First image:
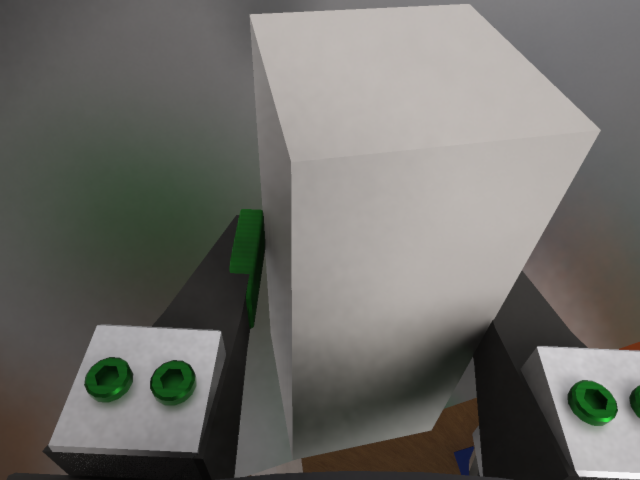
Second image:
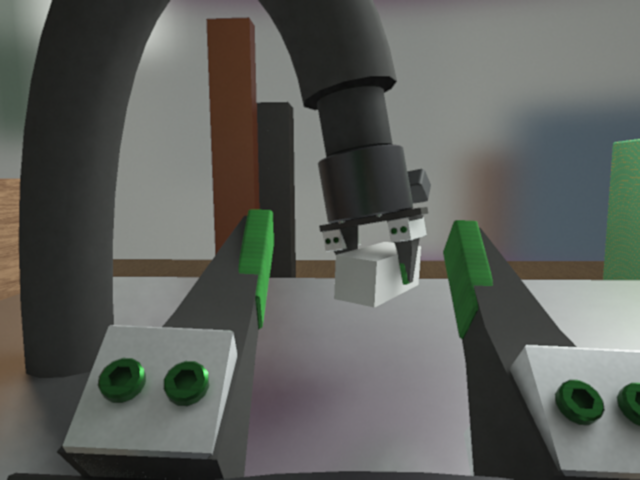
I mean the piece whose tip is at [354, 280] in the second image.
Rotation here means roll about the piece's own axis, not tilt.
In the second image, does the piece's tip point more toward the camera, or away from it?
Toward

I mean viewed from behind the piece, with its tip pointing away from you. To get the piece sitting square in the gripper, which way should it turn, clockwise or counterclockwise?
Clockwise

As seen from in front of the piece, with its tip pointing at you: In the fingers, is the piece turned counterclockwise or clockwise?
Clockwise

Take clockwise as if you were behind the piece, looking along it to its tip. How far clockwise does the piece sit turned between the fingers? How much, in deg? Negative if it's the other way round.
-14
